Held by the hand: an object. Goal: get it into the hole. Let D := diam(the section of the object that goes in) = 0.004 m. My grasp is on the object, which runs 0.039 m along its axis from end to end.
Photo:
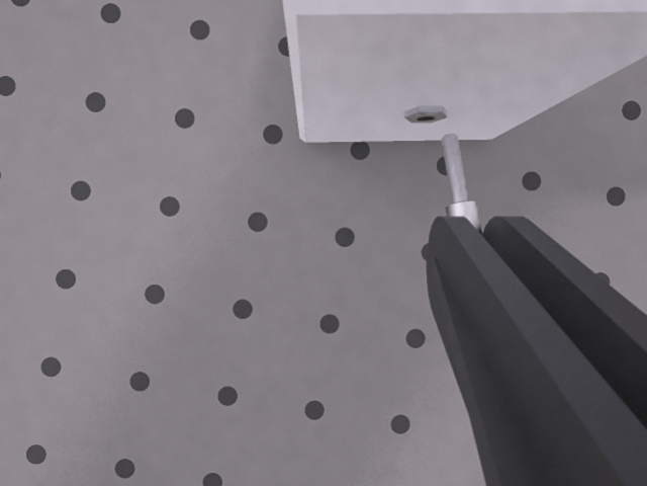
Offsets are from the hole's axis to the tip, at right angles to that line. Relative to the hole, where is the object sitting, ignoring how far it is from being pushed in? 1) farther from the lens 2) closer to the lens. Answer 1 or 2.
1
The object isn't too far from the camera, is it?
Yes, it is.
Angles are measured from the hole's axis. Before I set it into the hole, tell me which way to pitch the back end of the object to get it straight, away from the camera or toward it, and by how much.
Away from the camera by 9°
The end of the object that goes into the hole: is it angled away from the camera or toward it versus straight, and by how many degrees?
Away from the camera, 9°
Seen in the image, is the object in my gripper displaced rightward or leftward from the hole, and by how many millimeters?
Rightward, 5.5 mm
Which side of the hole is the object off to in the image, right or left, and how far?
Right, 5.5 mm
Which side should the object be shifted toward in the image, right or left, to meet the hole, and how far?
Left, 5.5 mm
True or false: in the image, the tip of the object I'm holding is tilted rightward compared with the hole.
False
